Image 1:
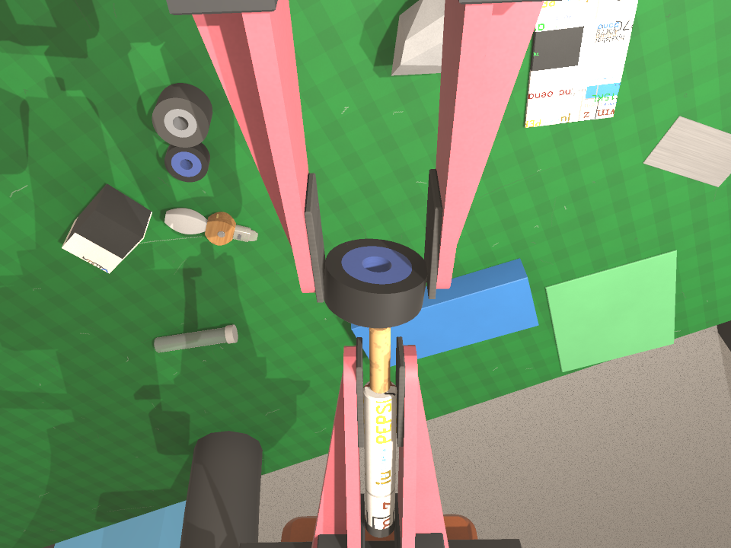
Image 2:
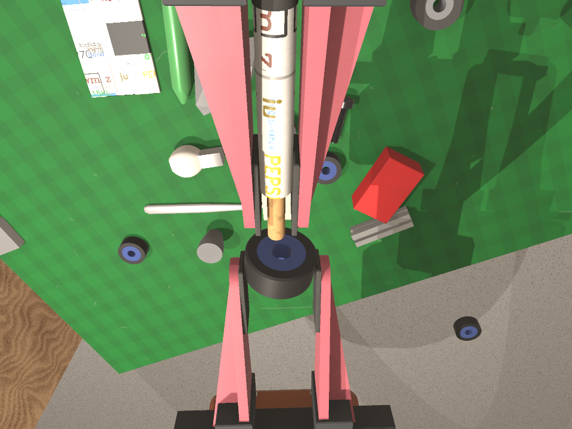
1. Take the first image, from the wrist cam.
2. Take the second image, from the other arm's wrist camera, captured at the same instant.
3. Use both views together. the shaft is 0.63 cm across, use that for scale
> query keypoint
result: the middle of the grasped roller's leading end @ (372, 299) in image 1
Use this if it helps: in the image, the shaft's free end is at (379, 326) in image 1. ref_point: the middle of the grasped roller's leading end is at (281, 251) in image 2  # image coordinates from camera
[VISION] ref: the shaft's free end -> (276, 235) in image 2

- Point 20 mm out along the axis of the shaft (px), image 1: (379, 266)
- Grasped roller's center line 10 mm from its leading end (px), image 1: (376, 269)
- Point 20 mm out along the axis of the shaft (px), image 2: (276, 267)
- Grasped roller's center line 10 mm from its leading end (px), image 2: (279, 267)
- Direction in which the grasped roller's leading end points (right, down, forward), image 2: [0.11, -0.72, -0.68]
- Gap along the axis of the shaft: 0.94 cm
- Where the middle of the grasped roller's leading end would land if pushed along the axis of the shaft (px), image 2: (281, 235)
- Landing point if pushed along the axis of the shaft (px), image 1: (373, 326)

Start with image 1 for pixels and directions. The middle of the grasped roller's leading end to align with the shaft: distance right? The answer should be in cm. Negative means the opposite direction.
0.20

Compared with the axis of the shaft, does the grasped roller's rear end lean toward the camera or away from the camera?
Toward

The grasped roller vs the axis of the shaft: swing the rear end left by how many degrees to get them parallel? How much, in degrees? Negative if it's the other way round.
6
